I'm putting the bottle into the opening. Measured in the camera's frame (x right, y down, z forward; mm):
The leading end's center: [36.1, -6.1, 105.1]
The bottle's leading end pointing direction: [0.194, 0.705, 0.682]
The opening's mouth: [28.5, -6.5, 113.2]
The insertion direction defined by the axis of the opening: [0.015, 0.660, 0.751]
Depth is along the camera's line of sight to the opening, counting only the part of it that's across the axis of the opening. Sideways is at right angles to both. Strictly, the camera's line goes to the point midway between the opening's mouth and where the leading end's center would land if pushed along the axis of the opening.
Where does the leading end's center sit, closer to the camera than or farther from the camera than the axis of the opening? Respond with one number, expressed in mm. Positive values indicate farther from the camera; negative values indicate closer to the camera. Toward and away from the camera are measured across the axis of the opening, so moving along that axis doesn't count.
-2.3

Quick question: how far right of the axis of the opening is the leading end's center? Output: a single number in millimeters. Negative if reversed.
9.2

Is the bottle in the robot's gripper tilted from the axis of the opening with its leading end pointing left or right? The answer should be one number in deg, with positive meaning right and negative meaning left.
11.4

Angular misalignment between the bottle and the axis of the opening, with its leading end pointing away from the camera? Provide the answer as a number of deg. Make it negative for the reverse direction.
-0.4
